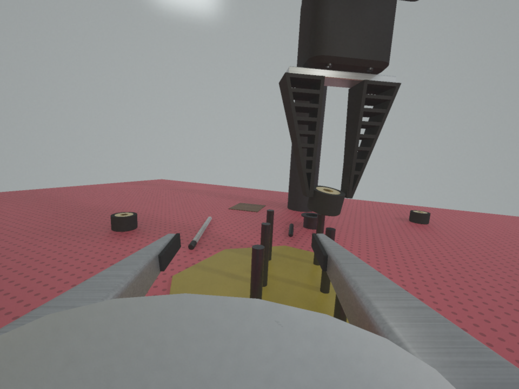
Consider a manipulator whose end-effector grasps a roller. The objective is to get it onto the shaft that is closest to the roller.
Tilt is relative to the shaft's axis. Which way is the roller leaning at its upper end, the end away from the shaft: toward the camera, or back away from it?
Toward the camera
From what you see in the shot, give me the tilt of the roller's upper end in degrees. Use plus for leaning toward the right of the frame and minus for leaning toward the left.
8°
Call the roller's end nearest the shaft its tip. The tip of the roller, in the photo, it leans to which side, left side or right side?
left
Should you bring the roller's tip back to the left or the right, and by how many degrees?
The right, 8°
